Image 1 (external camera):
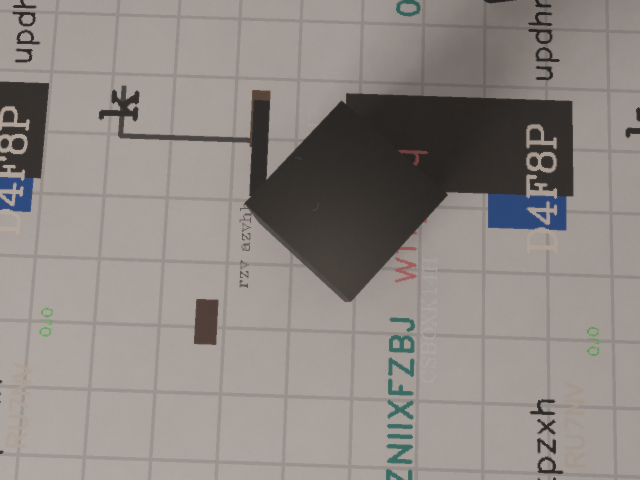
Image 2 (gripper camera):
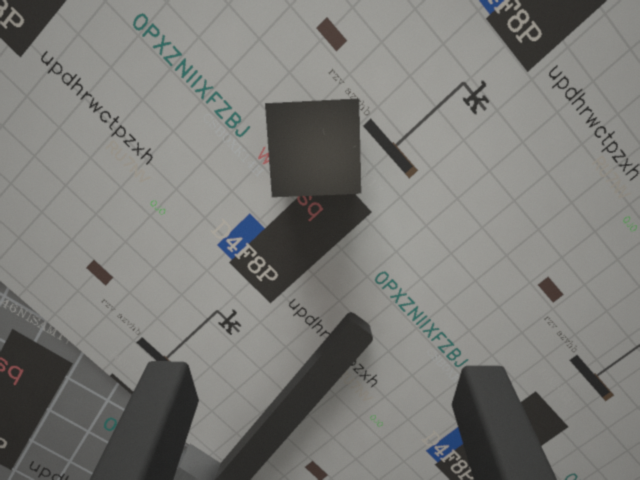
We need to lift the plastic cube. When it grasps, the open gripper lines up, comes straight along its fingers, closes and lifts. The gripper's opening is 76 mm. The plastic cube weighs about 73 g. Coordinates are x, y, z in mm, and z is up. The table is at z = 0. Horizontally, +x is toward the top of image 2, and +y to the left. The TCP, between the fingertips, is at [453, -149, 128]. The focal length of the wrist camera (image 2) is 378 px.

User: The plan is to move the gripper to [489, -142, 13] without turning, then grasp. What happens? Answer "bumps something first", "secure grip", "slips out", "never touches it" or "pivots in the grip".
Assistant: never touches it

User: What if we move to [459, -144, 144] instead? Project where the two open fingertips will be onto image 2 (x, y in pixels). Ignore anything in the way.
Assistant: [148, 402] and [458, 407]

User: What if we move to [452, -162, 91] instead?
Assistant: [260, 330] and [457, 332]

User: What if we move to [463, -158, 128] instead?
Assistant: [221, 355] and [489, 358]

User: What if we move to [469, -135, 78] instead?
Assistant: [200, 278] and [385, 280]

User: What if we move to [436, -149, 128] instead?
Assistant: [198, 434] and [451, 439]

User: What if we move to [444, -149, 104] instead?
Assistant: [219, 368] and [431, 371]

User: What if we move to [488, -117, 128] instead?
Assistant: [67, 268] and [344, 270]
